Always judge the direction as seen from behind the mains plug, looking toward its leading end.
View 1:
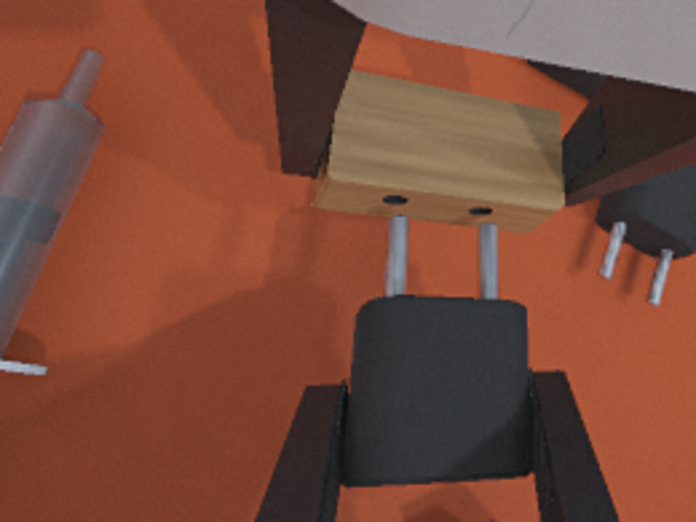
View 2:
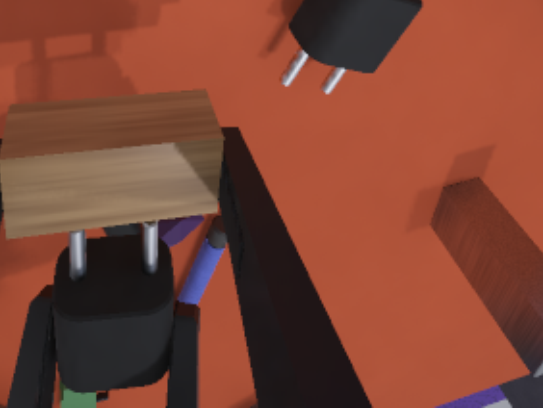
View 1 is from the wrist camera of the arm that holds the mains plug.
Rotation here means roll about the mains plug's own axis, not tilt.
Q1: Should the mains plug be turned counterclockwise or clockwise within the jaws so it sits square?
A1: Counterclockwise

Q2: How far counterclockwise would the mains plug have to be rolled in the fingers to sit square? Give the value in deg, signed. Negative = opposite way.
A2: 14

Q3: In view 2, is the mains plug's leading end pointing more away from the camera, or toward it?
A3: Toward
